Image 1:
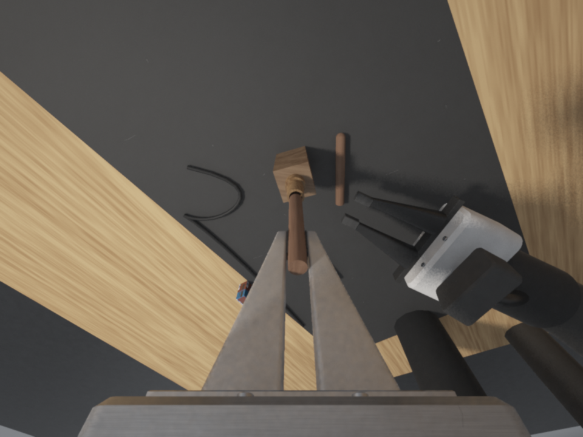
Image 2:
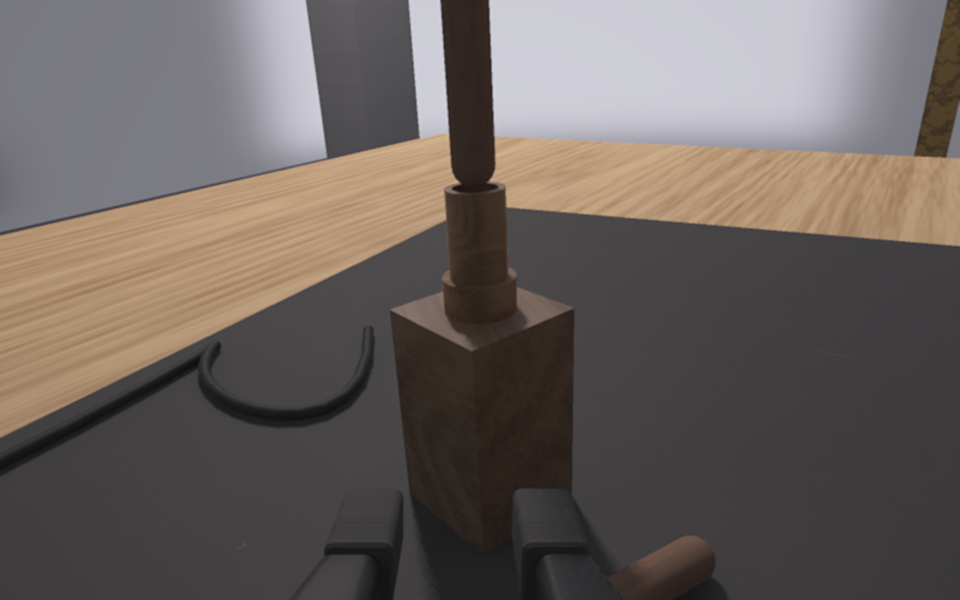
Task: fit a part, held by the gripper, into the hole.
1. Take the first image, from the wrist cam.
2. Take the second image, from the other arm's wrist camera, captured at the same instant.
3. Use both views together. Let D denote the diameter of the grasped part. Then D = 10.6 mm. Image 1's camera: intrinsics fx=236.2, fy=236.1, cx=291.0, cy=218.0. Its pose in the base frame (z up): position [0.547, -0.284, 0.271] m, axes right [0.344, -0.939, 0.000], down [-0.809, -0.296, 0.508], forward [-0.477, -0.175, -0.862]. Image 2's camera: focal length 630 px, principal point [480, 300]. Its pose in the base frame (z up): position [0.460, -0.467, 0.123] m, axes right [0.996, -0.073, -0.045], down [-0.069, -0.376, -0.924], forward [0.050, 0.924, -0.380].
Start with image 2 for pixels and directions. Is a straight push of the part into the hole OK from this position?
Yes. It's lined up and straight, so slide it straight in.
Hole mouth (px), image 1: [295, 197]
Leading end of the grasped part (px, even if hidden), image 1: [295, 197]
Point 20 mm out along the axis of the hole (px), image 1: [296, 208]
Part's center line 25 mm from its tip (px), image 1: [295, 211]
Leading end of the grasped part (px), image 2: [474, 186]
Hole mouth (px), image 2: [474, 187]
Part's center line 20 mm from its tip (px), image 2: [469, 99]
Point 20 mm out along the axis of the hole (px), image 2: [470, 100]
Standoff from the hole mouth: 0 mm
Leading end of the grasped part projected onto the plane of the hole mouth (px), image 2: [474, 187]
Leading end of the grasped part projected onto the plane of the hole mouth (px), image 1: [295, 197]
